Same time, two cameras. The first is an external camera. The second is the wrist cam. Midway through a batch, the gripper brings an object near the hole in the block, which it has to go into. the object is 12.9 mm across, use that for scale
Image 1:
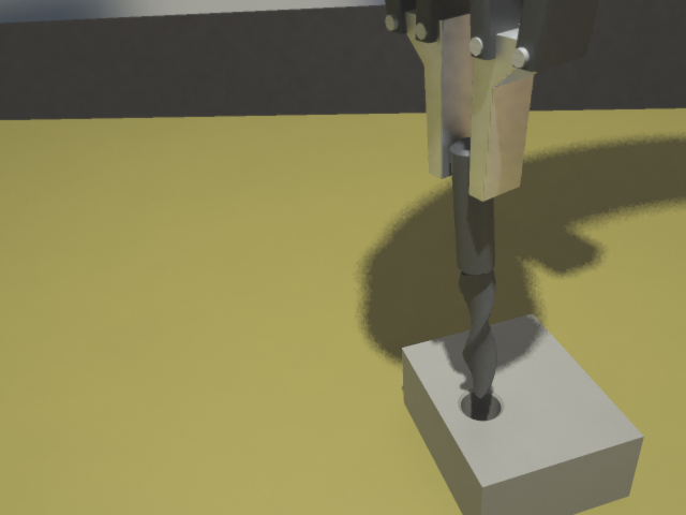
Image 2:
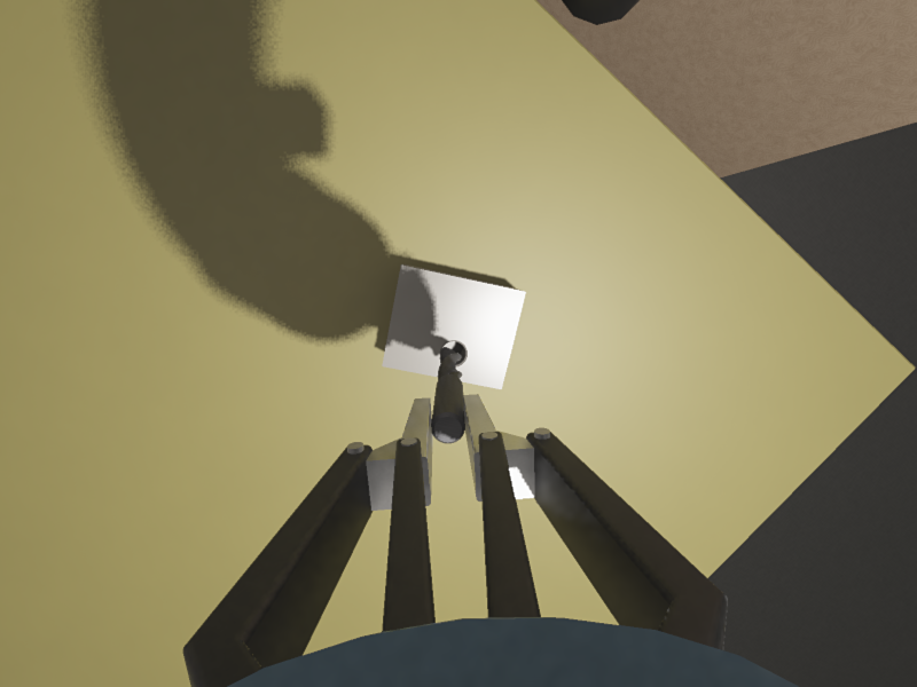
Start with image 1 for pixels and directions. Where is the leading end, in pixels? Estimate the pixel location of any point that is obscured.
(481, 386)
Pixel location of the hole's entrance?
(480, 404)
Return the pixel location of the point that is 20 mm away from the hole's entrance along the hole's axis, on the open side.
(482, 365)
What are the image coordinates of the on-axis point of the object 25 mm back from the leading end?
(479, 336)
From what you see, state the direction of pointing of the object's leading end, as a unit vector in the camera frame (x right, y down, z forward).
[0.14, 0.84, 0.53]
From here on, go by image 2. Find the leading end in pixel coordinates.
(450, 354)
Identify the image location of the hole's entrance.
(453, 353)
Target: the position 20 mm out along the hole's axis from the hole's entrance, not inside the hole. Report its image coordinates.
(455, 361)
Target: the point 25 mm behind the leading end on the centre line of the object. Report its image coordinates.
(450, 366)
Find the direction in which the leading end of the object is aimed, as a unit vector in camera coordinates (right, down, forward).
[-0.01, -0.25, 0.97]
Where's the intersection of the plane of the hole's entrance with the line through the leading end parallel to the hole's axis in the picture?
(450, 351)
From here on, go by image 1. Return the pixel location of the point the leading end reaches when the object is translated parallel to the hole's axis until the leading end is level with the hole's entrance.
(480, 399)
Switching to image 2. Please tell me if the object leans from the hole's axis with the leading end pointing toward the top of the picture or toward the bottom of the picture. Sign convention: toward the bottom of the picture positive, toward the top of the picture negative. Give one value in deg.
-3
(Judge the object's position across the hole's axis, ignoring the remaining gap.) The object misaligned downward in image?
No
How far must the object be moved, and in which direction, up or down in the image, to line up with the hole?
1 mm down
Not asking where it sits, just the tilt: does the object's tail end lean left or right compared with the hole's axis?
Left
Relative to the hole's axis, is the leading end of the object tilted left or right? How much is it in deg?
2° right
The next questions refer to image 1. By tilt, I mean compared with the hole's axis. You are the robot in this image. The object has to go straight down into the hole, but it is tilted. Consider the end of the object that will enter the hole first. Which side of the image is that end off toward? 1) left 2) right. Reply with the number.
2
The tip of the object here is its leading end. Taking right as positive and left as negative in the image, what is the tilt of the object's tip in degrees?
4°
